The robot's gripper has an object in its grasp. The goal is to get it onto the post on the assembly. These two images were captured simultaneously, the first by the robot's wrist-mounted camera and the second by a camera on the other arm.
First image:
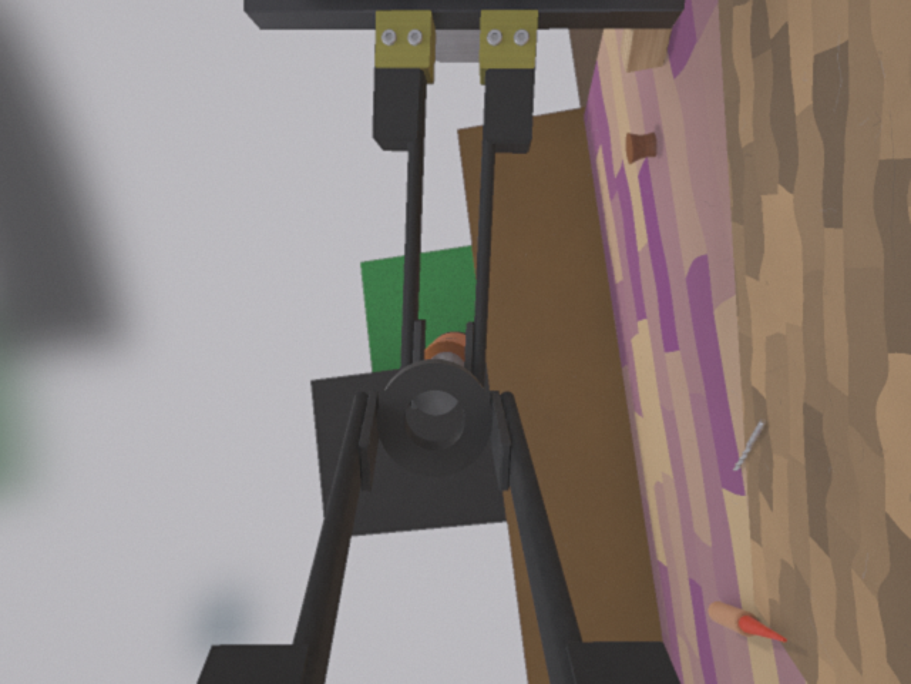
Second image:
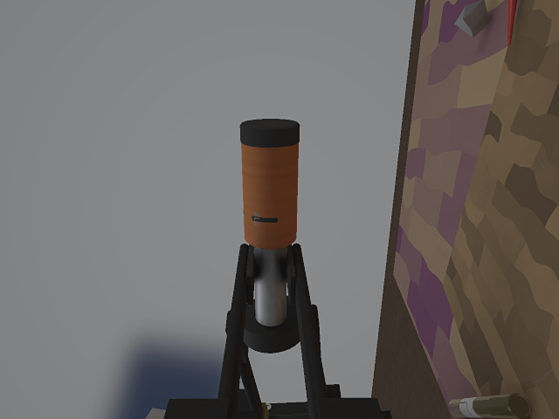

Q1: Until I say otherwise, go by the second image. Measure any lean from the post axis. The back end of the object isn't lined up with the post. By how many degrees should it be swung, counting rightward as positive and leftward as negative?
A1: -6°
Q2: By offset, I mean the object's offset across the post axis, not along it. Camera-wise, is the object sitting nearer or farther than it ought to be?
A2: farther
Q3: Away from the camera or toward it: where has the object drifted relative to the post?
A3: Away from it
